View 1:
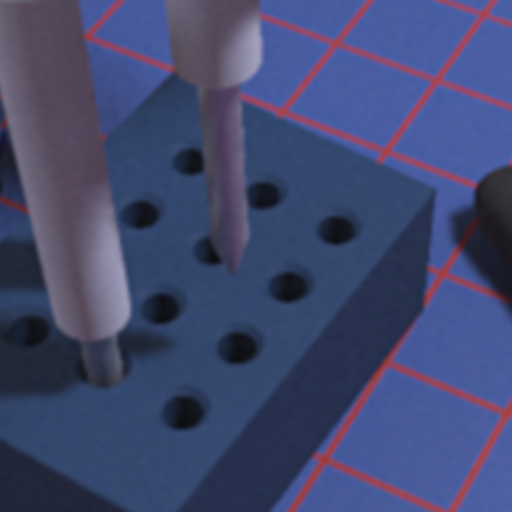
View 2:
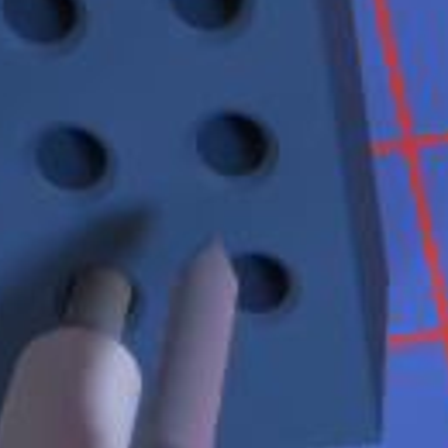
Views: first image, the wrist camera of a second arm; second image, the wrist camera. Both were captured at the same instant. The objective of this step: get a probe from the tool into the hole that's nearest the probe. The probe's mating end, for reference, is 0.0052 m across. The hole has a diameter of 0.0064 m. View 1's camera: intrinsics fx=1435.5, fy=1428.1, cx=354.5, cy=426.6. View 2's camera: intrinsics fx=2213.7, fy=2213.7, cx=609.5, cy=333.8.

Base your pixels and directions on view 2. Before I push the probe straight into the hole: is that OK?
Yes. It's lined up and straight, so guide it straight in.
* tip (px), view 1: (232, 273)
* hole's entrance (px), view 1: (236, 343)
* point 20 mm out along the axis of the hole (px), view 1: (230, 257)
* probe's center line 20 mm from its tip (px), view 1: (224, 174)
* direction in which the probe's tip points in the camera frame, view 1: [-0.02, 0.56, 0.83]
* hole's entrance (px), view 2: (230, 150)
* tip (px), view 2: (214, 238)
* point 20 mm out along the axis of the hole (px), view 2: (210, 260)
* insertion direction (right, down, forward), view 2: [-0.06, -0.52, 0.85]
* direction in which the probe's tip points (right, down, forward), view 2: [-0.06, -0.52, 0.85]
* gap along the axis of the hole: 16 mm
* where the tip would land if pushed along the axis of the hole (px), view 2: (230, 149)
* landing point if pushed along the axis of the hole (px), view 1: (237, 343)
